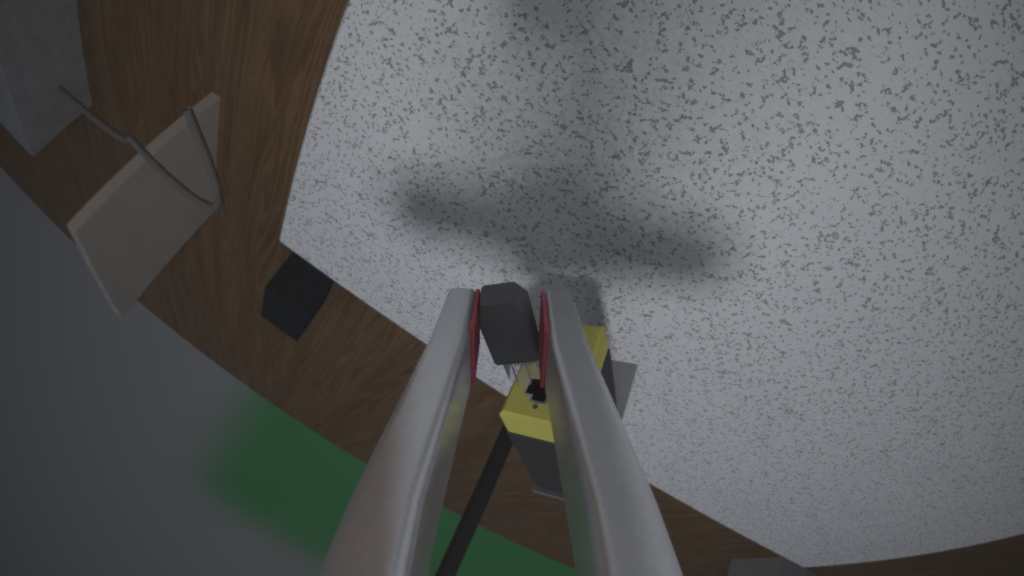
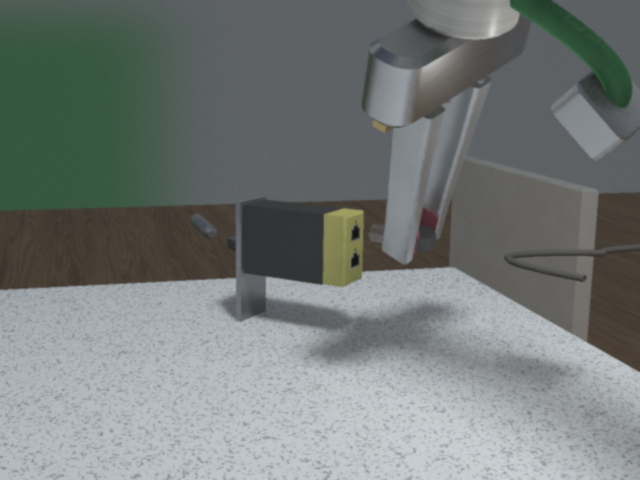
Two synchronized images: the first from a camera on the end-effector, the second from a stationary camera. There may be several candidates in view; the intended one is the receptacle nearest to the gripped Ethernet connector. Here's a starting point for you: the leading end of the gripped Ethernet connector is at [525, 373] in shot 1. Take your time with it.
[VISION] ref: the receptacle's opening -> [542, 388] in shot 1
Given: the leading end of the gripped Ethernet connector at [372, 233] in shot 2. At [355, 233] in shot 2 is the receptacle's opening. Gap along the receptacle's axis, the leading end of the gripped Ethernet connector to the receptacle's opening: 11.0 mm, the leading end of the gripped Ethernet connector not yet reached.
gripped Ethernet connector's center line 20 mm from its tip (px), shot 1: [514, 341]
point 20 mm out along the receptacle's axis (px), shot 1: [532, 359]
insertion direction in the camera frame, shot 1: [0.23, 0.67, 0.70]
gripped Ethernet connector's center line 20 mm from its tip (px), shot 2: [399, 236]
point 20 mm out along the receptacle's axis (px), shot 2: [381, 237]
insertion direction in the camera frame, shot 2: [-0.87, -0.11, 0.47]
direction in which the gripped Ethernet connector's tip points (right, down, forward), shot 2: [-0.86, -0.12, 0.49]
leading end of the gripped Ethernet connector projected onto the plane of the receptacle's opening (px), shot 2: [358, 231]
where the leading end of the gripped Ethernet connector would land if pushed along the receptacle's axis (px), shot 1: [530, 388]
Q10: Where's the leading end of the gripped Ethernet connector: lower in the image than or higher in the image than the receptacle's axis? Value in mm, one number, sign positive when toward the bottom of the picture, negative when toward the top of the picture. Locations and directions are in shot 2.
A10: -2.0
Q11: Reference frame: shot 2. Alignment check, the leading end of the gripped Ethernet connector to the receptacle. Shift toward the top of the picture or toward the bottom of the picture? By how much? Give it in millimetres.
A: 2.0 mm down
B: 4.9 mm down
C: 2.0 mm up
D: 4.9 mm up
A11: A
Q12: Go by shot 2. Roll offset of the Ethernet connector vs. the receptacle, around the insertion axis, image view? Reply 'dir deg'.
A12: ccw 20
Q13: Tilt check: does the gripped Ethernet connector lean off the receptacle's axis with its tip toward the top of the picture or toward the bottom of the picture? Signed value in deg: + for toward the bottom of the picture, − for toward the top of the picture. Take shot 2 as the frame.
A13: 0
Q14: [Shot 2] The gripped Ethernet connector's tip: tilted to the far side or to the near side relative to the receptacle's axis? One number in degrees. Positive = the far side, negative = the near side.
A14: 1
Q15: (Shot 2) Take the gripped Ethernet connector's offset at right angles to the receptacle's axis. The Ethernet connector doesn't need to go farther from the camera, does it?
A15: No, it doesn't.
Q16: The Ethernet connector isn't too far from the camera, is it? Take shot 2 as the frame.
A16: Yes, it is.
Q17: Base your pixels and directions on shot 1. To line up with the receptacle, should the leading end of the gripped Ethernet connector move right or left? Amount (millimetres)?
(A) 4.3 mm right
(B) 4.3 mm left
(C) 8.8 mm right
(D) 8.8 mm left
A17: A
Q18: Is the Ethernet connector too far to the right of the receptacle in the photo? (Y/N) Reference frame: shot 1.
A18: N
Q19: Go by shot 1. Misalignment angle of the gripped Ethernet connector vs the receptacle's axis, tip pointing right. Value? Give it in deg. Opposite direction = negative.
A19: -1
